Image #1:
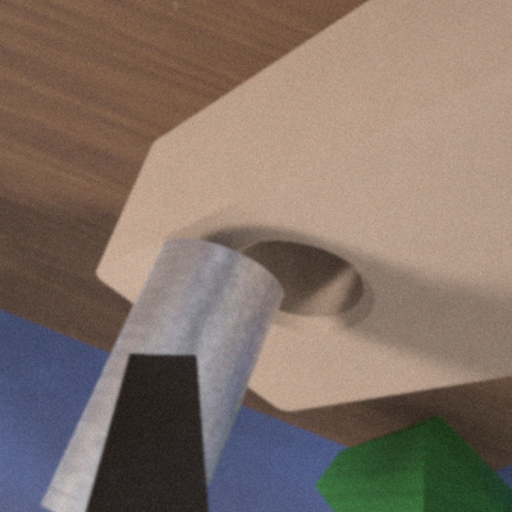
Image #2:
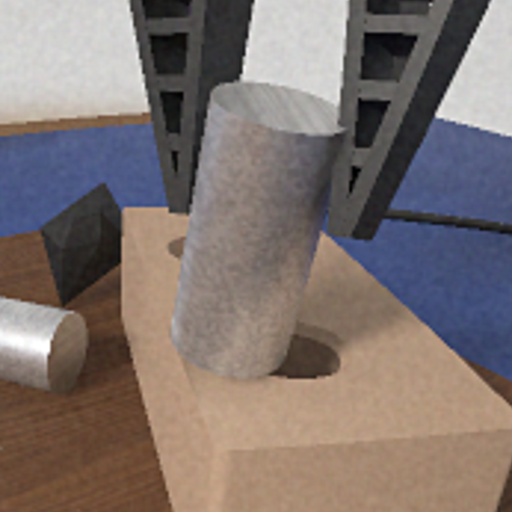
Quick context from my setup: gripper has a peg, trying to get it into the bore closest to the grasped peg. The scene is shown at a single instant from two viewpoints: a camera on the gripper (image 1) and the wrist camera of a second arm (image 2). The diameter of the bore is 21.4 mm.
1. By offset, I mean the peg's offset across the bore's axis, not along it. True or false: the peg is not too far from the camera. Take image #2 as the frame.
True

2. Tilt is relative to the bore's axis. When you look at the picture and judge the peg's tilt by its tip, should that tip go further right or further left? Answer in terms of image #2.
The tip should go further right.

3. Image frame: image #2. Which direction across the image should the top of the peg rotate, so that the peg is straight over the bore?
Left

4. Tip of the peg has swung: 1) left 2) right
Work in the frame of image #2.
1

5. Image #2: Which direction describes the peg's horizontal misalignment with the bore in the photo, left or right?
Left

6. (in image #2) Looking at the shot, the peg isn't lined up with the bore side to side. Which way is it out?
Left

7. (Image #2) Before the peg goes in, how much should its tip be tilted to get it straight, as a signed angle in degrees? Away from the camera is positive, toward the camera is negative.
-11°
